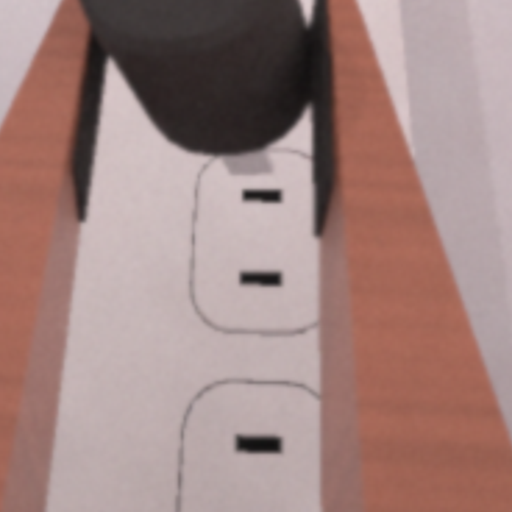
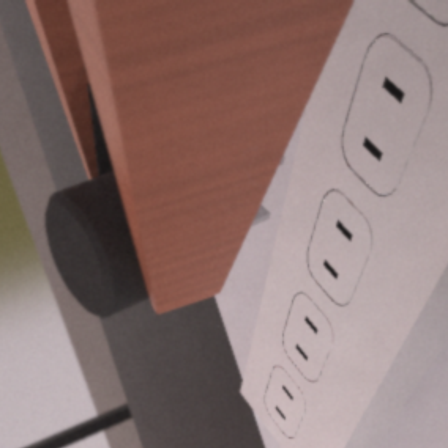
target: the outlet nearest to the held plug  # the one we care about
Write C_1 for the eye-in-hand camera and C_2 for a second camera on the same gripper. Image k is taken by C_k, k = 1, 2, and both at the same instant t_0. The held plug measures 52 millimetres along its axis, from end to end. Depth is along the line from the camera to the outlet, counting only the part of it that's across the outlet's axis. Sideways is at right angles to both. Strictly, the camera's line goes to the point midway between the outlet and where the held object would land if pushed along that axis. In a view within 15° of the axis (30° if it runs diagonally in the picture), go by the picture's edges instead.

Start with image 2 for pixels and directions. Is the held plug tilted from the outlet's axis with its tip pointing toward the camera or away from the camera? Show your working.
If it were straight, the held plug would be seen about 57° from end-on
It's seen about 50° from end-on
Its back end leans 57 - 50 = 7° toward the camera, so its tip points away from the camera
So: Away
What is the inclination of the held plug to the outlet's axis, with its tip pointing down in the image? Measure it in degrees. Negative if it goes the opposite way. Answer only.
-2
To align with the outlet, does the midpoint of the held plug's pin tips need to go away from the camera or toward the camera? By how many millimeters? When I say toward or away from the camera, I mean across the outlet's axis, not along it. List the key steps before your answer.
Image 2: tip at (269, 181), outlet at (382, 120)
Image 1: tip at (252, 125), outlet at (261, 236)
Let g be the gap along the axis, d the offset away from image 2's camera, and s the offset downward in image 2
s ≈ 3.9 mm
In image 2 it looks 24.7 mm out along the axis: 0.74 g + 0.67 d - 0.01 s = 24.7
In image 1 it looks 1.0 mm across the axis (right is positive): 0.85 d - 0.52 s = 1.0
Solving: g = 30.2 mm, d = 3.6 mm
So: 3.6 mm toward
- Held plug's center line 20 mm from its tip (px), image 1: (227, 69)
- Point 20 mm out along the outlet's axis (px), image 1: (254, 188)
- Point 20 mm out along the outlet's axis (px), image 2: (311, 145)
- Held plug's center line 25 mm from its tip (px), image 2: (180, 217)
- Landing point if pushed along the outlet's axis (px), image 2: (374, 144)
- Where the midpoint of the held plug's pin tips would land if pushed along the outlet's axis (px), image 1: (262, 202)
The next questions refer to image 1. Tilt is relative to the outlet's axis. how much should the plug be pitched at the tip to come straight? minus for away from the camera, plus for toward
+2°
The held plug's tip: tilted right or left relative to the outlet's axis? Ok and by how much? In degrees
7 degrees right
